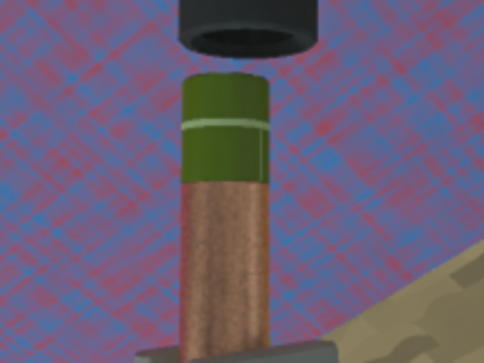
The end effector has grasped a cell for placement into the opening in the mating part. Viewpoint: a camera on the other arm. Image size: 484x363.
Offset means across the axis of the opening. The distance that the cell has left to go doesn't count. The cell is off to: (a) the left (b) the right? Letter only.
a
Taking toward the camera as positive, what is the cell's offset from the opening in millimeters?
-3.7 mm
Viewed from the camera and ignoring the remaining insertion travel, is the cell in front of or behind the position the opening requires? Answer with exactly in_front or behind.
behind
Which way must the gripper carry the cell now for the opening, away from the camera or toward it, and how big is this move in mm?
Toward the camera, 3.7 mm.
